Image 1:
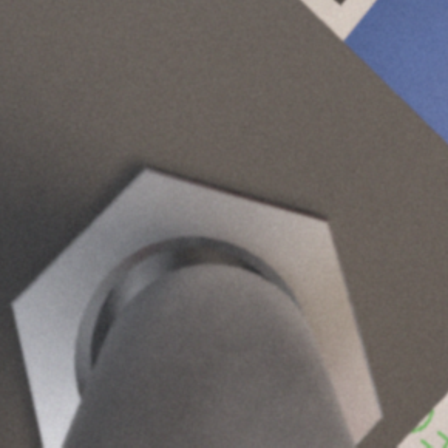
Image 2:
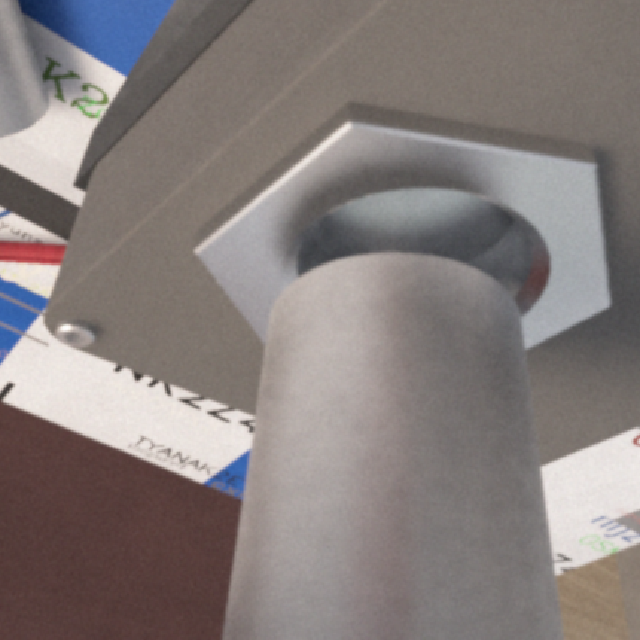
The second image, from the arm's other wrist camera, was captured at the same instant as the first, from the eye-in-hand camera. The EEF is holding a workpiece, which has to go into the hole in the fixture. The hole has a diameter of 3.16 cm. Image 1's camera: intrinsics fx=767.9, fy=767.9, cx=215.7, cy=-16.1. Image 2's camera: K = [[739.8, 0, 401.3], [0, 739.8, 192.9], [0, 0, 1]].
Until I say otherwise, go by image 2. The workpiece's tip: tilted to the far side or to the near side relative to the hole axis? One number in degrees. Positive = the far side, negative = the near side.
0

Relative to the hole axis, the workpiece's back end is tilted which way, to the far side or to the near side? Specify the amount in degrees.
0°

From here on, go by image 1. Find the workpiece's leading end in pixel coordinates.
(210, 381)

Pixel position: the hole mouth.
(193, 360)

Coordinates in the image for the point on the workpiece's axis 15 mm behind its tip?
(209, 432)

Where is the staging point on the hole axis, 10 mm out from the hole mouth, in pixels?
(187, 387)

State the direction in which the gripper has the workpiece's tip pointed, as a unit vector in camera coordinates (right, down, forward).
[0.00, 0.11, 0.99]

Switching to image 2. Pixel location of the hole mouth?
(416, 281)

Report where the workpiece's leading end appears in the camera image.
(395, 332)

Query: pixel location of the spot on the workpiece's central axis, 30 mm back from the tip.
(394, 595)

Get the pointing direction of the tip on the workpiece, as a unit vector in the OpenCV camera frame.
[0.00, -0.72, 0.69]

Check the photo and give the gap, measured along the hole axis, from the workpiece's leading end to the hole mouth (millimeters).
7.7 mm

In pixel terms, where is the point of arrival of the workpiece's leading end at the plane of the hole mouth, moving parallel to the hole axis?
(393, 282)

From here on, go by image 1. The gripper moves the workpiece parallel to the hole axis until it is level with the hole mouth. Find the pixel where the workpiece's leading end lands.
(213, 360)
